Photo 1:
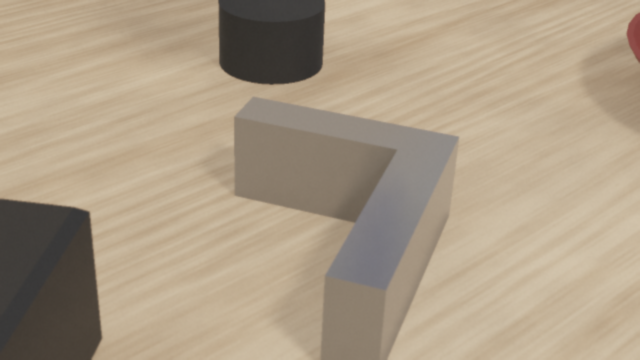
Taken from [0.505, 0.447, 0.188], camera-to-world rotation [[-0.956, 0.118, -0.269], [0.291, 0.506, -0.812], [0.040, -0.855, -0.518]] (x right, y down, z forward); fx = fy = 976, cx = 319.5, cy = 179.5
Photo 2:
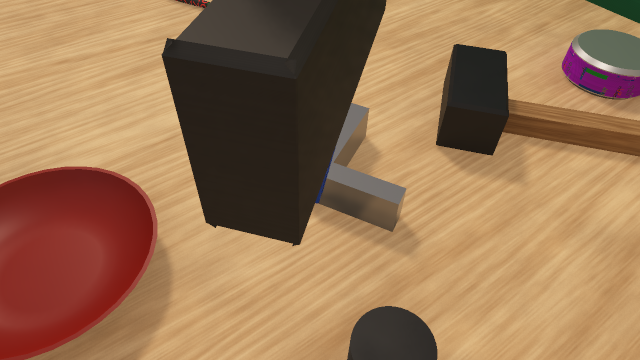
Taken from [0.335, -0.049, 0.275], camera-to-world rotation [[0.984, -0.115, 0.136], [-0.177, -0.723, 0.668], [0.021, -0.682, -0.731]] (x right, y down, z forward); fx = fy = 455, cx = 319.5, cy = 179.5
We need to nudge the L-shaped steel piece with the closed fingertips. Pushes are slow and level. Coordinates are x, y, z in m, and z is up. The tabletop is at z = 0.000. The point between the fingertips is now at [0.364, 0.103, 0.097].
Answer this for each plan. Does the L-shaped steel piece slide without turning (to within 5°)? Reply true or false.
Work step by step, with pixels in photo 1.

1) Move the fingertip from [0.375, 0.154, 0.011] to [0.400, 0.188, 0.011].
Center of mass: [364, 208]
Path: [405, 148] to [373, 205]
The line of the push goes through the center of mass.
That leaves almost no lever to turn it.
Answer: true
